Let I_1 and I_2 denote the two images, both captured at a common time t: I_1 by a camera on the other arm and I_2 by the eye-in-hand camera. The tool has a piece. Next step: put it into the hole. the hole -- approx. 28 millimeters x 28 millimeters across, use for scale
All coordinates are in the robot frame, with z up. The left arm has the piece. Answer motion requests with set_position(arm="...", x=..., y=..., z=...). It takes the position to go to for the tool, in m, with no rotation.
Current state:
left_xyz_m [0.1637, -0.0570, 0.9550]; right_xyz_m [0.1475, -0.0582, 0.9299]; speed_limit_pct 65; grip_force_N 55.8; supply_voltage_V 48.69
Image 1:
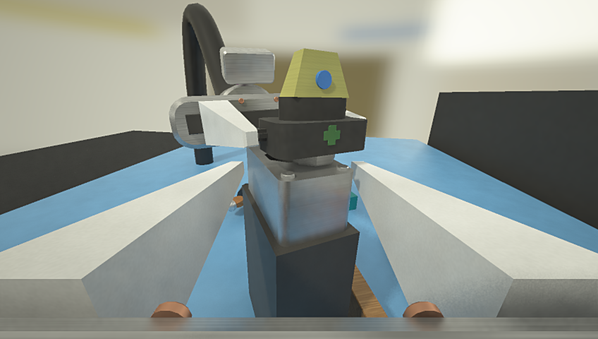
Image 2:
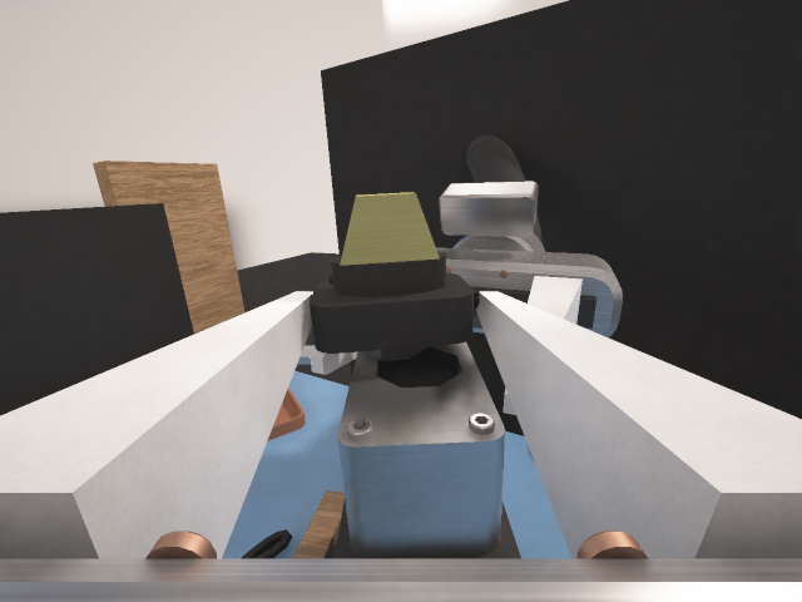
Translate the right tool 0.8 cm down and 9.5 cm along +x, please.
set_position(arm="right", x=0.2425, y=-0.0582, z=0.9219)
